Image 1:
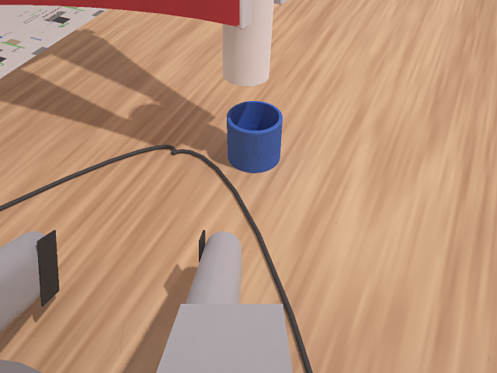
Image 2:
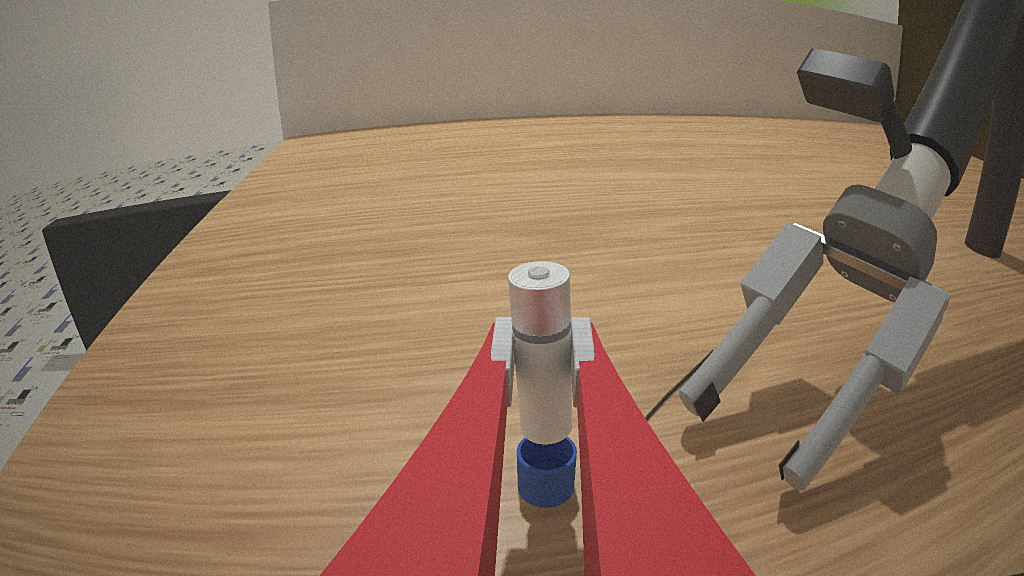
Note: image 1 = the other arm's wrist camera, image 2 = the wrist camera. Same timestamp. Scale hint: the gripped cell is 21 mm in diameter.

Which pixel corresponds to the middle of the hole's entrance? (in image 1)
(254, 115)
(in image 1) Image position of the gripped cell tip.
(245, 75)
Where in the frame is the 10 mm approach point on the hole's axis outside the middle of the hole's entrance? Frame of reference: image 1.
(255, 97)
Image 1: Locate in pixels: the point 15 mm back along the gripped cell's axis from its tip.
(246, 44)
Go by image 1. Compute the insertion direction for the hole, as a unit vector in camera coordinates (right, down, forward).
[-0.01, 0.74, 0.67]
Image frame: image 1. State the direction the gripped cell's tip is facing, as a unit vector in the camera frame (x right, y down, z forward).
[-0.04, 0.76, 0.64]
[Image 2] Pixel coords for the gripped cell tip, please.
(546, 427)
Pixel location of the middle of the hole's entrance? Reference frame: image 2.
(546, 450)
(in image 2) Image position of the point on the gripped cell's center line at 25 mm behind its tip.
(544, 379)
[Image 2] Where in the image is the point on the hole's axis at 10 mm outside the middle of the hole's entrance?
(547, 434)
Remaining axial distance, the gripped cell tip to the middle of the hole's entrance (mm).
19.6 mm
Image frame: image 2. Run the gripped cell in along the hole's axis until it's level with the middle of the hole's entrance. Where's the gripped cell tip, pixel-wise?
(545, 459)
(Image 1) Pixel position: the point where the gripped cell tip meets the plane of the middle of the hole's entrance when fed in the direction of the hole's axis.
(245, 111)
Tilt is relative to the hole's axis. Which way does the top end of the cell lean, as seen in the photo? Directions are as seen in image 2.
Left
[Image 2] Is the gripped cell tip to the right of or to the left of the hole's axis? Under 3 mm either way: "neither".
neither
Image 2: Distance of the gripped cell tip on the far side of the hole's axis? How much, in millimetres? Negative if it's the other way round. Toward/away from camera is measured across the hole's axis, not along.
-5.6
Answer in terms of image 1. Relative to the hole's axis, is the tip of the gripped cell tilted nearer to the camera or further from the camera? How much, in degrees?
2° nearer
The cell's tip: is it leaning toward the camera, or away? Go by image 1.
toward
